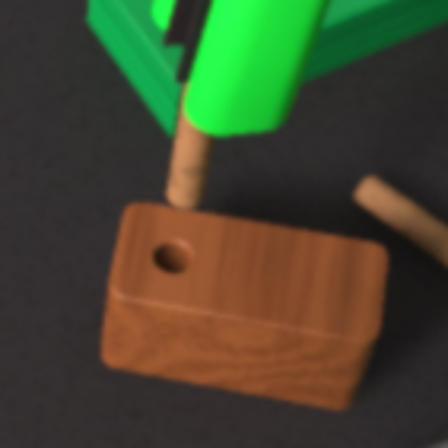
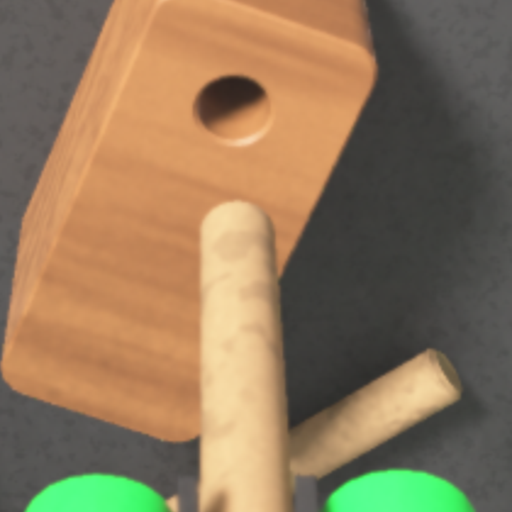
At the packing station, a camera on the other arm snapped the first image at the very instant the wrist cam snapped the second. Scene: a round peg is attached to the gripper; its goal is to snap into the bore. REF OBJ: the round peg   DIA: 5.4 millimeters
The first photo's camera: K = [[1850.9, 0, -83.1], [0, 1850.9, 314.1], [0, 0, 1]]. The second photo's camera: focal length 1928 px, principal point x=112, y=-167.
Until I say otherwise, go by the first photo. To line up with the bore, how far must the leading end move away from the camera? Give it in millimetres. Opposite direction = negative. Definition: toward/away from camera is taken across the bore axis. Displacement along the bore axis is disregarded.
0
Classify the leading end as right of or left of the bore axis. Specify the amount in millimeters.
0 mm
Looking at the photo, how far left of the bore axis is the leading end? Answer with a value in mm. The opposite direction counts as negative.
0
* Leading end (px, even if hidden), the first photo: x=184, y=195
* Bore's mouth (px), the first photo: x=173, y=256
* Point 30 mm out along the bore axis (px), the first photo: x=193, y=140
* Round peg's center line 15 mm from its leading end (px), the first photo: x=195, y=134
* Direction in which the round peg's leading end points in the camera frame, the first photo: [0.02, 0.53, 0.85]
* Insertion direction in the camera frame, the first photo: [0.02, 0.53, 0.85]
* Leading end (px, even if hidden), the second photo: x=237, y=228
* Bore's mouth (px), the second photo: x=234, y=110
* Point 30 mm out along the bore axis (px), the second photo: x=242, y=344
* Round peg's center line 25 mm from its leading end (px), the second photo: x=245, y=464
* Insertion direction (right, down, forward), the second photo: [0.04, -0.38, 0.92]
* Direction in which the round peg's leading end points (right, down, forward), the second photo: [0.04, -0.38, 0.92]
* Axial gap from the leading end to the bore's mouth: 16 mm
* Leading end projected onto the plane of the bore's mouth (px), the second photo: x=233, y=112
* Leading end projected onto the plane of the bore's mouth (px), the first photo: x=174, y=256
